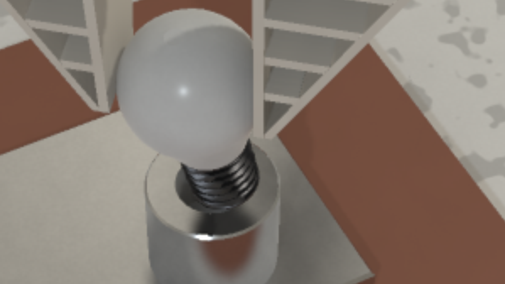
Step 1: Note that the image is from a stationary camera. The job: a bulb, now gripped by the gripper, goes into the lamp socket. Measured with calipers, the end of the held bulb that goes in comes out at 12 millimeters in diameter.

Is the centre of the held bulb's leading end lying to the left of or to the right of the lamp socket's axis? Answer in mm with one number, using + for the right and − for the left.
2.3
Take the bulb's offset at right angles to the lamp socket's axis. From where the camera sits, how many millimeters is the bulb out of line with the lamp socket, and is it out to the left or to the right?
2.3 mm, to the right
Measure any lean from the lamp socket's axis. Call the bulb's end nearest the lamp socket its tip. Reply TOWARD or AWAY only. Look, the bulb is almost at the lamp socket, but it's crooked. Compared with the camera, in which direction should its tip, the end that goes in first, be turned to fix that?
TOWARD
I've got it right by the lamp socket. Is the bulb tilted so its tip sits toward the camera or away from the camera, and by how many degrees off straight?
Tip away from the camera, 4°
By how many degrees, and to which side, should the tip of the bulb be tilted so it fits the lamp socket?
12° to the left
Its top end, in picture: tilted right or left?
left
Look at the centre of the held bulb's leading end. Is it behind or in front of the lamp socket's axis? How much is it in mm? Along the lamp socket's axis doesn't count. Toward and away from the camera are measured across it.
In front, 4.6 mm
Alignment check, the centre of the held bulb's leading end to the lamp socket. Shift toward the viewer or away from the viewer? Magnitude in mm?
Away, 4.6 mm
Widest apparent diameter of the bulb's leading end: 69 px
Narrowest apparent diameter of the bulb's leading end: 55 px
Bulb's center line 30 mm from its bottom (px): (185, 68)
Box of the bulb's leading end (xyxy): [192, 153, 259, 211]
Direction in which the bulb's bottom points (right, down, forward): [0.19, 0.52, 0.83]
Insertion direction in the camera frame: [-0.01, 0.58, 0.82]
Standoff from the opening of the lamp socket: 6.1 mm
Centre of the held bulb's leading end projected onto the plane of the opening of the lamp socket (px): (225, 205)
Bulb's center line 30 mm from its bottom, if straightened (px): (225, 56)
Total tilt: 12°
